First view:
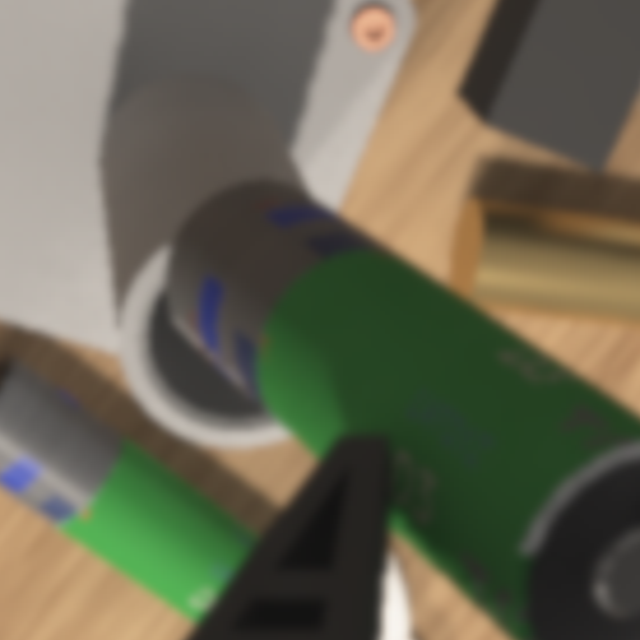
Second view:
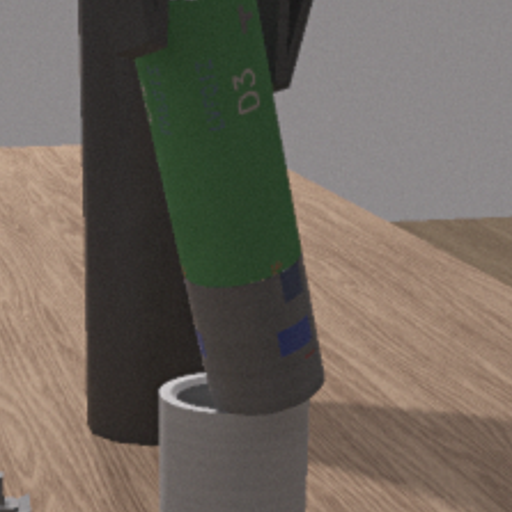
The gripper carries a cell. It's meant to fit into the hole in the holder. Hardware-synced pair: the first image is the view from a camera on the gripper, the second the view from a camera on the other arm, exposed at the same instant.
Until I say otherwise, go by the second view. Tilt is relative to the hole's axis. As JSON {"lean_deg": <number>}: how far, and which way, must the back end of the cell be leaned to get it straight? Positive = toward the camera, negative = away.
{"lean_deg": -12.0}

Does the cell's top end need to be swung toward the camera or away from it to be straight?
The top end needs to be swung away from the camera.

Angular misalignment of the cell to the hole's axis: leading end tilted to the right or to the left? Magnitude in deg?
Right, 11.5 deg

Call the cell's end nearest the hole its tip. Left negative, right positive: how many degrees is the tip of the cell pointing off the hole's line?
11.5°

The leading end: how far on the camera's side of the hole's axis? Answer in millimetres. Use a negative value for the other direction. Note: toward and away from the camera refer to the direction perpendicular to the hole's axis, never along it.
5.9

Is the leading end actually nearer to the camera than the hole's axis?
Yes
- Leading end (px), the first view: [253, 269]
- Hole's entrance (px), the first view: [244, 336]
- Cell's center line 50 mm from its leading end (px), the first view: [517, 477]
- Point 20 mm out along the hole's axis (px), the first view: [268, 417]
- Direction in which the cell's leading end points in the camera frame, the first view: [-0.53, -0.34, 0.78]
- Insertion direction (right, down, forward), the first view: [-0.27, -0.36, 0.89]
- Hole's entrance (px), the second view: [234, 391]
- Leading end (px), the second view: [268, 387]
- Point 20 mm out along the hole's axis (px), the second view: [236, 271]
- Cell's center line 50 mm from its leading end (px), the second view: [206, 85]
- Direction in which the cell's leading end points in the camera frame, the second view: [0.22, 0.84, 0.50]
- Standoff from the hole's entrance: 2.5 mm
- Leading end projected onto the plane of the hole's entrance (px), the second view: [267, 402]
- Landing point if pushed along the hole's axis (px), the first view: [250, 260]
